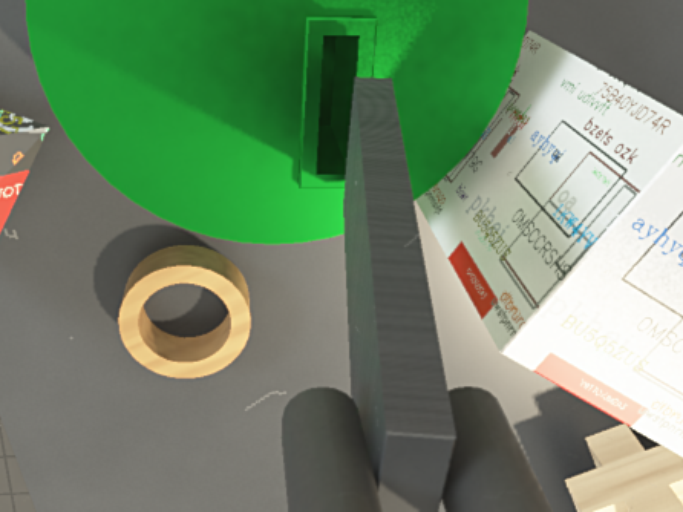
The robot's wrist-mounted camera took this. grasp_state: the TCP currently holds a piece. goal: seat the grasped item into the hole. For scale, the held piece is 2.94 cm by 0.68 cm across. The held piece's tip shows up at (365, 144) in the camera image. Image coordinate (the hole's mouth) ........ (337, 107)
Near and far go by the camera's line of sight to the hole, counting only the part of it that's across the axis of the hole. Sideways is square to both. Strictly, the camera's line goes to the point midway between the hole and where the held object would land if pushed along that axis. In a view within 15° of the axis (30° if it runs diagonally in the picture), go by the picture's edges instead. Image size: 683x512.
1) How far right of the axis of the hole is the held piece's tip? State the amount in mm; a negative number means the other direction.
2.1

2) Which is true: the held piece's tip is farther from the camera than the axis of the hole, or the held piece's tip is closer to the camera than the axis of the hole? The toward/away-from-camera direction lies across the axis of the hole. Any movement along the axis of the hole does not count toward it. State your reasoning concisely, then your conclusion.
Tip at (365, 144), hole at (337, 107)
Gap along the axis ≈ 7.8 mm
Pushed straight in, it lands at (359, 131)
Its miss has a component of 30.9 px farther from the camera
Scale that way ≈ 4.57 px/mm
Offset = 30.9 / 4.57 = 6.8 mm
Answer: farther

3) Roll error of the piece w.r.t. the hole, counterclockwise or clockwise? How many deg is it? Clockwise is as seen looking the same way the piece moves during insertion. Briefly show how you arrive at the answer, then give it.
Across its tip, its midline runs from (348, 143) to (383, 145)
Matched to the hole, that would run from (348, 143) to (383, 145)
So it's rolled about 0°
Answer: 0°

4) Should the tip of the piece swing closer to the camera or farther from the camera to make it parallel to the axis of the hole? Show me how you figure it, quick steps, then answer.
Tip at (365, 144)
50 mm back along its center line: (384, 328)
If it were straight, that would be at (429, 273)
The difference has a component of 37.5 px farther from the camera
At about 6.2 px/mm, that's 37.5 / 6.2 = 6.0 mm
Its back end leans asin(6.0 / 50) = 7° that way, so its tip points closer to the camera
Answer: farther
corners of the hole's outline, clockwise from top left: (323, 35), (359, 35), (350, 175), (315, 174)
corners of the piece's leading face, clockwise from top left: (354, 76), (391, 78), (376, 205), (342, 204)
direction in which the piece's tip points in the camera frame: [0.08, -0.52, 0.85]
